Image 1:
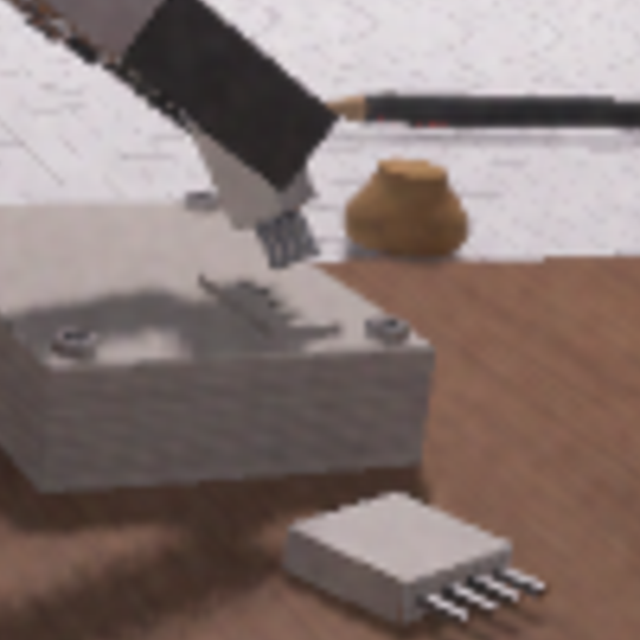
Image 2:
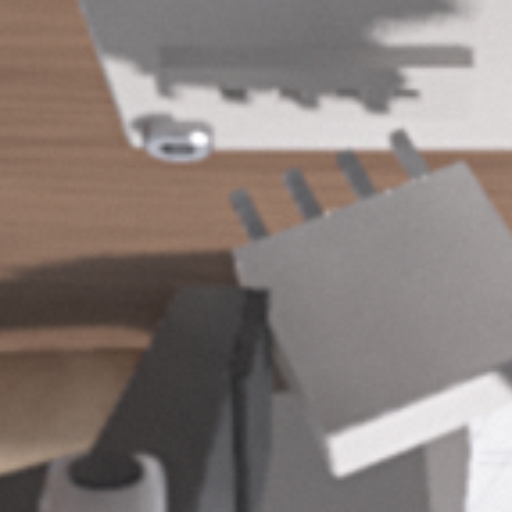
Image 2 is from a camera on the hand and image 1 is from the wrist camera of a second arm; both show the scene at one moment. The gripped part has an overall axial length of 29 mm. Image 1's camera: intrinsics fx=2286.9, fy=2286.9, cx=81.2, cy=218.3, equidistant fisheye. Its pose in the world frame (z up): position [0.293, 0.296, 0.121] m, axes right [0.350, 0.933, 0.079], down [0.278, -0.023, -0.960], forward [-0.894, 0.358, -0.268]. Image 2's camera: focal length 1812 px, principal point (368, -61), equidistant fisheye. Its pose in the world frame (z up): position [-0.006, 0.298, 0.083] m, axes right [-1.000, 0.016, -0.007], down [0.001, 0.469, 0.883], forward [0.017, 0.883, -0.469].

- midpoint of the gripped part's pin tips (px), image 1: (296, 263)
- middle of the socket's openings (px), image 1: (269, 297)
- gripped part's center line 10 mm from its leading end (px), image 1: (269, 202)
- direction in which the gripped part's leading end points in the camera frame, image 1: [0.40, 0.92, -0.01]
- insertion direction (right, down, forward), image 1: [-0.08, 0.96, 0.27]
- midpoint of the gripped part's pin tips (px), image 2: (317, 165)
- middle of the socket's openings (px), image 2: (318, 95)
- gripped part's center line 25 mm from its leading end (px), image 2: (435, 372)
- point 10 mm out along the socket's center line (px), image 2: (316, 202)
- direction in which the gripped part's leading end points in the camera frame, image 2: [-0.39, -0.58, 0.71]
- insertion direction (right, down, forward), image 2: [0.01, -0.88, 0.47]
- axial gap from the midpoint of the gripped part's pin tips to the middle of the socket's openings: 5.1 mm
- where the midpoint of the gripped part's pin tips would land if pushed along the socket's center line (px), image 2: (318, 112)
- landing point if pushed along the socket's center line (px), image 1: (292, 296)
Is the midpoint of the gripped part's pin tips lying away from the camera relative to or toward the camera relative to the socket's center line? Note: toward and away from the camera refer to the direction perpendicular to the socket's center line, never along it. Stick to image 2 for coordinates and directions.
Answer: away
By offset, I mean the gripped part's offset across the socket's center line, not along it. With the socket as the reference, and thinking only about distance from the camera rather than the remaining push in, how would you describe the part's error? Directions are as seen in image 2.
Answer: Further from the camera than the target
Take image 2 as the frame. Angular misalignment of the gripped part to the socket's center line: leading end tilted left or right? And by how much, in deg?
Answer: left, 23°
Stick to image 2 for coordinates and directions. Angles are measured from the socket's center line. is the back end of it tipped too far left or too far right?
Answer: right
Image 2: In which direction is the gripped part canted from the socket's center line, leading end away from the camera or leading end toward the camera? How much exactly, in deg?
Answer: away, 24°
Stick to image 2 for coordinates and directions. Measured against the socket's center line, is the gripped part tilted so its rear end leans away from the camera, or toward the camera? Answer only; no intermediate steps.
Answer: toward
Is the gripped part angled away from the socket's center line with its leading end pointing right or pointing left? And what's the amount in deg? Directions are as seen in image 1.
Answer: right, 30°
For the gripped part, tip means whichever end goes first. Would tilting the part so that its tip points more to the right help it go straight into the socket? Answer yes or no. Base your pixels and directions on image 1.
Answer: no
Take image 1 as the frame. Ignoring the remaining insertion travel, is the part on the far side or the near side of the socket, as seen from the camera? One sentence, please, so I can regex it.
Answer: It is on the far side.
